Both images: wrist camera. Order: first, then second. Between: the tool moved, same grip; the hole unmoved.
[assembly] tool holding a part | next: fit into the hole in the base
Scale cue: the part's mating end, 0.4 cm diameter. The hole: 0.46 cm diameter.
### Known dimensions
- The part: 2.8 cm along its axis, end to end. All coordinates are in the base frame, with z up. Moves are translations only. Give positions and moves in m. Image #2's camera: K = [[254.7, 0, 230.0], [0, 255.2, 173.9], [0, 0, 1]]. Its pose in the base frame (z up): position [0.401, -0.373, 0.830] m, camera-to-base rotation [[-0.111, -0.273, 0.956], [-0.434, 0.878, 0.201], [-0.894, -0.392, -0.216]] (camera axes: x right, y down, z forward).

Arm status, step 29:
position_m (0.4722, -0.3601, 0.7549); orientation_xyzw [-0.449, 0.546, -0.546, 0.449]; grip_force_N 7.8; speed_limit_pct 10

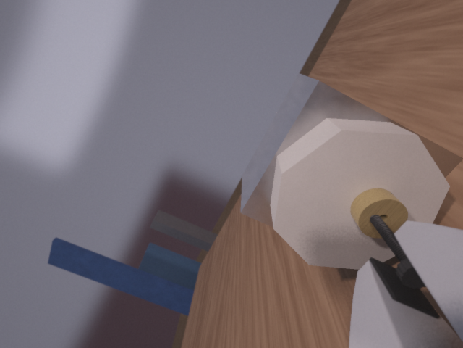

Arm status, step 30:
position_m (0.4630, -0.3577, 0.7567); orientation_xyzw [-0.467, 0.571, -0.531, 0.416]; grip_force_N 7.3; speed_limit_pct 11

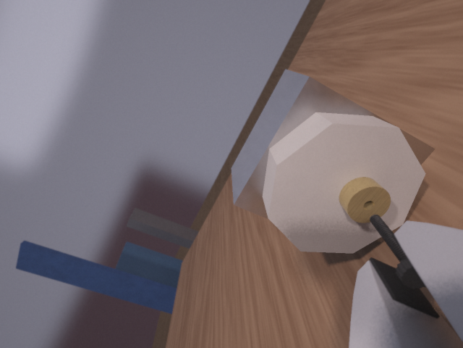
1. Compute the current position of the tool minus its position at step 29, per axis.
(-0.0092, 0.0024, 0.0018)
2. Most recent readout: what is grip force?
7.3 N
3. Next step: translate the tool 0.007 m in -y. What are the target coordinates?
(0.4630, -0.3647, 0.7567)
